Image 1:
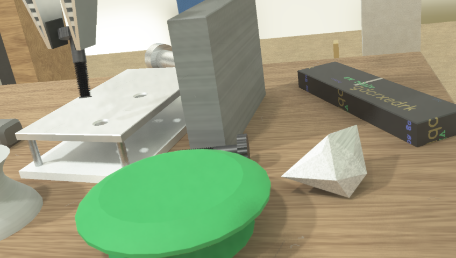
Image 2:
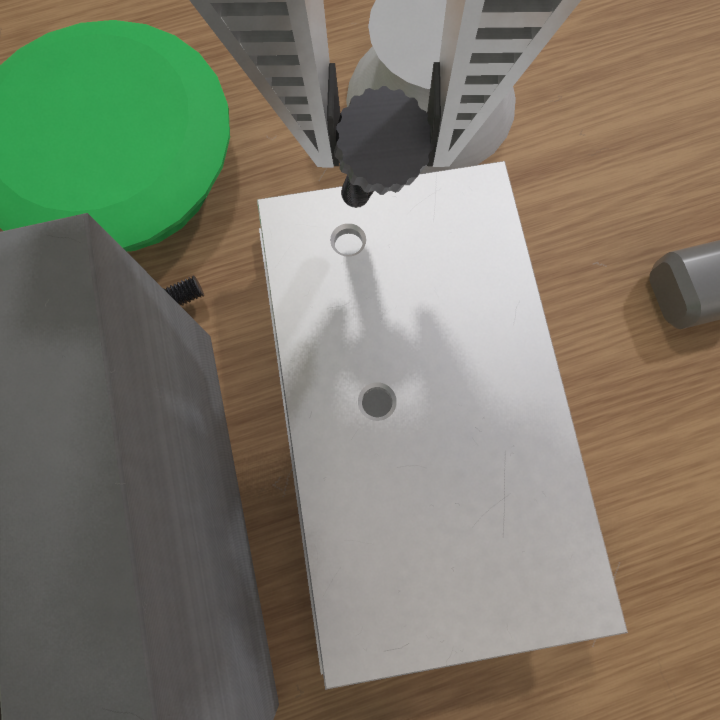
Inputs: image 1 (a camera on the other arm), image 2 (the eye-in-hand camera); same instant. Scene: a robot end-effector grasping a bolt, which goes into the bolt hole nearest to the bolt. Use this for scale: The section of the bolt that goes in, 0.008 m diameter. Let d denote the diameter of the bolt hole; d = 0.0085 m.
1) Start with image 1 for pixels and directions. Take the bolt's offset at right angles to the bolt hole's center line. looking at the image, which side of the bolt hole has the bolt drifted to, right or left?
left
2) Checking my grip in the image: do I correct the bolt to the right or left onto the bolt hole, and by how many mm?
Right, 5.1 mm
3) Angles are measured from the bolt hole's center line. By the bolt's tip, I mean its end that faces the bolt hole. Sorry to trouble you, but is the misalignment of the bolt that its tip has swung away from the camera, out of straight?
No
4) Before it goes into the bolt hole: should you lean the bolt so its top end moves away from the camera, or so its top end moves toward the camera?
toward
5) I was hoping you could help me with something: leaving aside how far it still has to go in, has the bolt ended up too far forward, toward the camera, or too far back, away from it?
forward
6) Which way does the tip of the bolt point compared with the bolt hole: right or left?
Left
